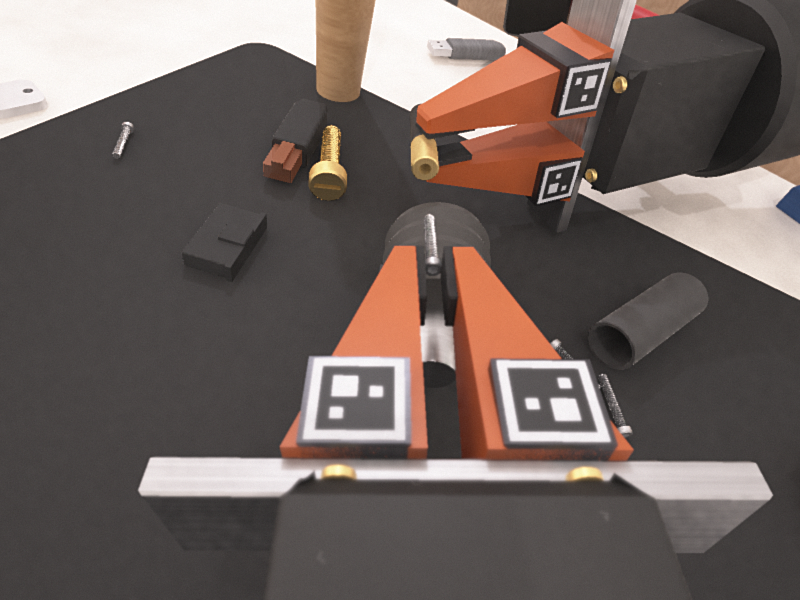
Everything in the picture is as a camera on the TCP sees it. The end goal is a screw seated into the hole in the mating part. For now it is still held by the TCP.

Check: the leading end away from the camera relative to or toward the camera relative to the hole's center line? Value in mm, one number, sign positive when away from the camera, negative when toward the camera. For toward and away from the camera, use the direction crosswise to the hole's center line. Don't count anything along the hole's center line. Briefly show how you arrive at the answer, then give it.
Leading end at (429, 218), hole at (425, 169)
Gap along the axis ≈ 29.0 mm
Pushed straight in, it lands at (425, 163)
Its miss has a component of 5.7 px toward the camera
Scale that way ≈ 2.82 px/mm
Offset = 5.7 / 2.82 = 2.0 mm
=> -2.0
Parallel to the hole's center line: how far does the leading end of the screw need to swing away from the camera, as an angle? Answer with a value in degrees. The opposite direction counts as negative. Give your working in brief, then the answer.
If it were straight, the screw would be seen about 36° from end-on
It's seen about 36° from end-on
Its tail end leans 36 - 36 = 0°
=> 0
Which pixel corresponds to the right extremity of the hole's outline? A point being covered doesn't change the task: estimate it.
(431, 168)
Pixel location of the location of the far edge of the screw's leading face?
(429, 223)
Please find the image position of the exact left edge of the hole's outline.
(419, 169)
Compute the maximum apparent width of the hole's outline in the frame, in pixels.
12 px
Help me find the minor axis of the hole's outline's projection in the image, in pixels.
11 px
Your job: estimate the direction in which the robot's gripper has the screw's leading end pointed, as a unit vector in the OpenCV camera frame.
[0.00, -0.71, 0.71]
